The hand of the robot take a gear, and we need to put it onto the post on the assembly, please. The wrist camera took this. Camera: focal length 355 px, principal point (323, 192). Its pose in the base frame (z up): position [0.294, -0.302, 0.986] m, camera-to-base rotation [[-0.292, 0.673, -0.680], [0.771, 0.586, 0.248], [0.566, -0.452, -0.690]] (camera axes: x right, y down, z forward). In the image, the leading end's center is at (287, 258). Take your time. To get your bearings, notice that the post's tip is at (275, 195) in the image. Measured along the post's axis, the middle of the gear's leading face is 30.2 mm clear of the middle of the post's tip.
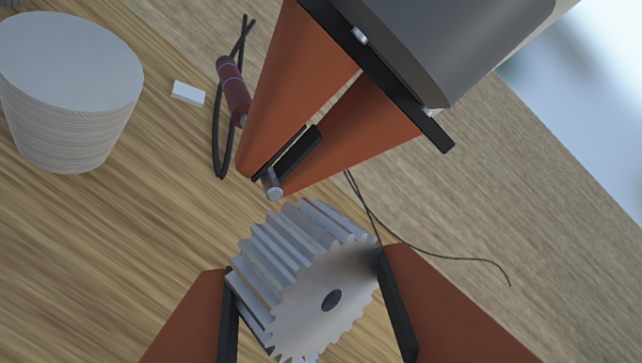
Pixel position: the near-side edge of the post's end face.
(273, 190)
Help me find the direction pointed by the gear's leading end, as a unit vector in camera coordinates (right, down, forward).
[-0.63, -0.43, 0.65]
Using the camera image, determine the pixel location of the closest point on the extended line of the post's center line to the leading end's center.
(299, 259)
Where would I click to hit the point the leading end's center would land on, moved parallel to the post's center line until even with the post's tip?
(265, 193)
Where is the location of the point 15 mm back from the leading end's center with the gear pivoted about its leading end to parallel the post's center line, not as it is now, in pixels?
(303, 303)
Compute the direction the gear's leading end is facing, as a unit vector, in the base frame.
[-0.54, -0.57, -0.61]
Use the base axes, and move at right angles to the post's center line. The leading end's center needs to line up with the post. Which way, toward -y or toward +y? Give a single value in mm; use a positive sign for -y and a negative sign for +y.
-3.1
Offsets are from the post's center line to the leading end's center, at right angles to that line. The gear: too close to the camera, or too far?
Too close
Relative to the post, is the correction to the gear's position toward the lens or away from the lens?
Away from the lens
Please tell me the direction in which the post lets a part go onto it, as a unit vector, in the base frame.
[-0.80, -0.39, -0.45]
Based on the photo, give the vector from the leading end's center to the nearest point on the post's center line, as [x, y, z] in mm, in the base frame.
[-1.6, 3.1, 0.1]
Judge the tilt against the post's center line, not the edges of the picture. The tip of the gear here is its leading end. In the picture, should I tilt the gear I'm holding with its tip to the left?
No
